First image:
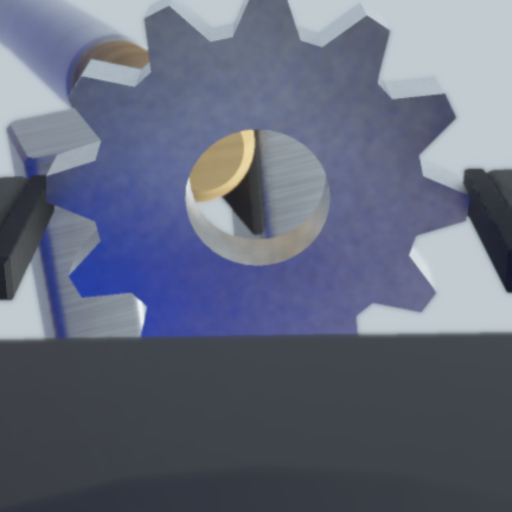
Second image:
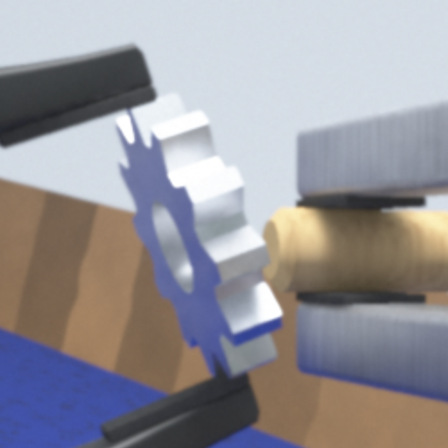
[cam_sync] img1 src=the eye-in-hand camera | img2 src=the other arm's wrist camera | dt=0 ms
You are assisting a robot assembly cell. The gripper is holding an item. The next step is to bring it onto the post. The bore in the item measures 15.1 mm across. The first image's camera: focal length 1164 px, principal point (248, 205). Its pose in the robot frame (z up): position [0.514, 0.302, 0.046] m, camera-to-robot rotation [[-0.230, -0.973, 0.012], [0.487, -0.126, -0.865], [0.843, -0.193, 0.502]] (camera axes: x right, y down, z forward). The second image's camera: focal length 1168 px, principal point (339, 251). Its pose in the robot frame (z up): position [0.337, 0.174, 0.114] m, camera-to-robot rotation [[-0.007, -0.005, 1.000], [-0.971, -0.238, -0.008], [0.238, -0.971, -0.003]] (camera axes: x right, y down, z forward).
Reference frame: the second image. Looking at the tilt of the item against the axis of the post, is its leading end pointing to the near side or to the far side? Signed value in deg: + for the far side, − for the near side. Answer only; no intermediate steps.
0

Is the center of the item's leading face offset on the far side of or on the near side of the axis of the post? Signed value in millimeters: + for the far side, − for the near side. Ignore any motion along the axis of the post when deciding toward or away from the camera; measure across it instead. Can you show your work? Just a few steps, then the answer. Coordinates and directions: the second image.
The second image: leading end at (216, 230), post at (269, 249)
The first image: leading end at (257, 176), post at (206, 151)
Let g be the gap along the axis, d the offset away from the second image's camera, and s the offset downward in the second image
s ≈ -2.8 mm
In the second image it looks 8.3 mm out along the axis: 0.95 g + 0.31 d = 8.3
In the first image it looks 6.1 mm out along the axis: 0.4 g - 0.66 d - 0.63 s = 6.1
Solving: g = 9.1 mm, d = -1.1 mm
Answer: -1.1

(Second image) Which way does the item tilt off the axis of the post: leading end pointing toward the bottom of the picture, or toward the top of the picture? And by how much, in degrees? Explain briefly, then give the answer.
Leading end at (216, 230)
10 mm back along its center line: (157, 252)
If it were straight, that would be at (153, 229)
The difference has a component of 23.4 px toward the bottom of the picture
At about 6.58 px/mm, that's 23.4 / 6.58 = 3.6 mm
Its tail end leans asin(3.6 / 10) = 21° that way, so its leading end points toward the top of the picture
Answer: 21 degrees up
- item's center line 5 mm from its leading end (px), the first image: (257, 191)
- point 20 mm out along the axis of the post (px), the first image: (269, 198)
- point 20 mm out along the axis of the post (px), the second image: (145, 247)
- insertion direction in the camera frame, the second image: [0.93, 0.01, 0.37]
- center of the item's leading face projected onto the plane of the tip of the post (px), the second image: (272, 231)
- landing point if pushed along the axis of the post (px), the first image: (229, 156)
